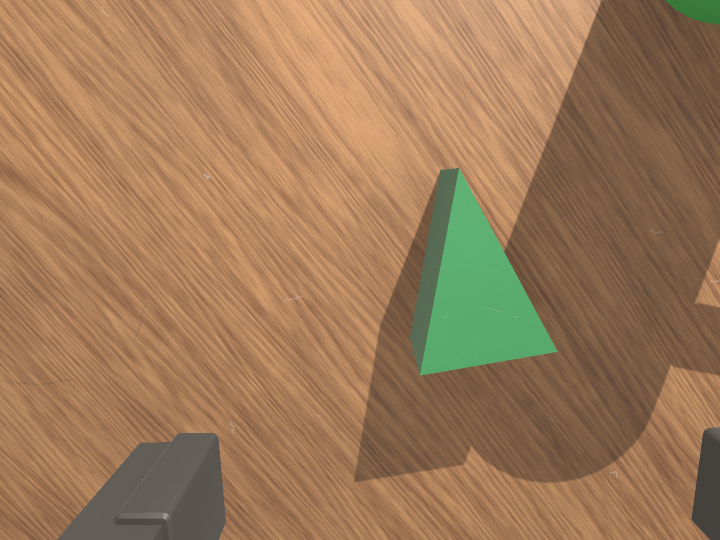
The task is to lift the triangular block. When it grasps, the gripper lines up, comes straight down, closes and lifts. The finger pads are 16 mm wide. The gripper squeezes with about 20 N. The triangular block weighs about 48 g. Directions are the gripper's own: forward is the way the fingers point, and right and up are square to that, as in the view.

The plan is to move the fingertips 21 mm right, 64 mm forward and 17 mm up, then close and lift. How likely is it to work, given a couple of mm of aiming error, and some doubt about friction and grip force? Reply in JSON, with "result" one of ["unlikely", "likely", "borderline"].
{"result": "unlikely"}

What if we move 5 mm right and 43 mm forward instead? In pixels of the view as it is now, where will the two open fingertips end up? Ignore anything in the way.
(289, 379) and (603, 375)
